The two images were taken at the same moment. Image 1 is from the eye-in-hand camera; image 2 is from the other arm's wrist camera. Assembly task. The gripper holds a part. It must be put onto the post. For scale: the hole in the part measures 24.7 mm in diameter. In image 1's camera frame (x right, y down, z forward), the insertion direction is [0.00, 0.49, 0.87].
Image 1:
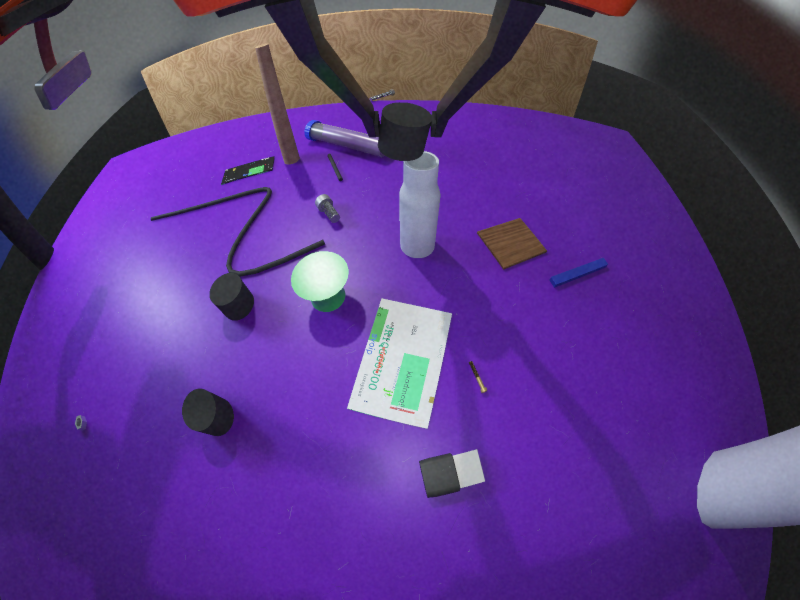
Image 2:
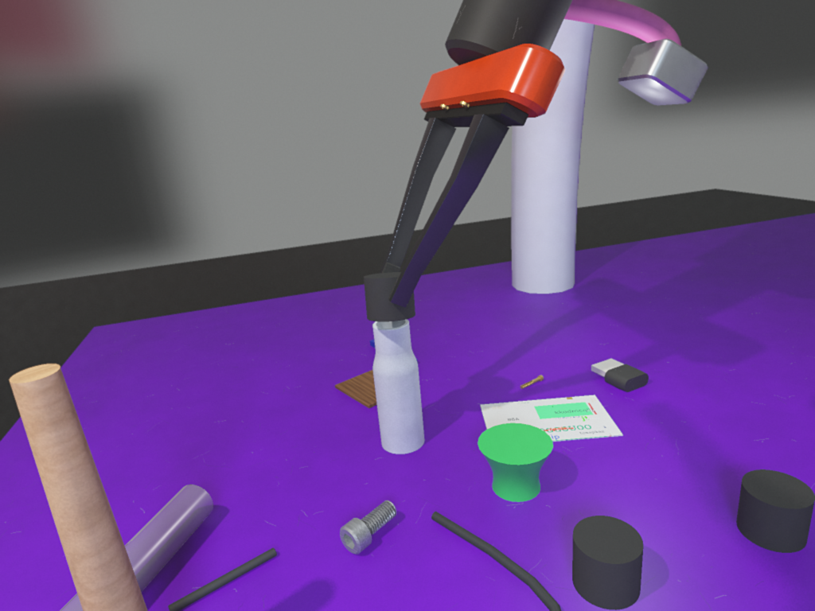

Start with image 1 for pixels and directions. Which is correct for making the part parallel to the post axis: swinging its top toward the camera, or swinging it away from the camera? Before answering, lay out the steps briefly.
Leading end at (400, 147)
20 mm back along its center line: (405, 121)
If it were straight, that would be at (400, 120)
The difference has a component of 0.8 px toward the camera
At about 0.75 px/mm, that's 0.8 / 0.75 = 1.1 mm
Its top leans asin(1.1 / 20) = 3° that way, so its leading end points away from the camera
=> away

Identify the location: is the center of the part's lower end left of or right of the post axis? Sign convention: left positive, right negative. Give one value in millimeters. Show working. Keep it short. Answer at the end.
Leading end at (400, 147), post at (421, 160)
Gap along the axis ≈ 8.9 mm
Pushed straight on, it lands at (400, 158)
Its miss has a component of 20.5 px left
Scale that way ≈ 1.55 px/mm
Offset = 20.5 / 1.55 = 13.2 mm
=> +13.2

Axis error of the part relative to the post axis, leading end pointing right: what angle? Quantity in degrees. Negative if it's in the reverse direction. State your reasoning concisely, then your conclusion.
Leading end at (400, 147)
20 mm back along its center line: (405, 121)
If it were straight, that would be at (400, 120)
The difference has a component of 5.3 px right
At about 1.7 px/mm, that's 5.3 / 1.7 = 3.1 mm
Its top leans asin(3.1 / 20) = 9° that way, so its leading end points left
=> -9
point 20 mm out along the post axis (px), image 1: (422, 134)
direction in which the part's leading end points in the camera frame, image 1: [-0.15, 0.43, 0.89]
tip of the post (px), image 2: (390, 323)
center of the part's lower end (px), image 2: (391, 316)
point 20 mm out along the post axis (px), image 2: (387, 293)
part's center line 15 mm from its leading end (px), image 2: (389, 292)
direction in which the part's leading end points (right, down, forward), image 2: [0.07, 0.98, 0.16]
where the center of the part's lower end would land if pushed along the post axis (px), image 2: (392, 330)

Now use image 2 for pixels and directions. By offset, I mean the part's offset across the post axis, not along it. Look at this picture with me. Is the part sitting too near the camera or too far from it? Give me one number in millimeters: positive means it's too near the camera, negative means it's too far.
+13.3 mm

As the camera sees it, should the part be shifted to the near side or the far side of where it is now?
the far side
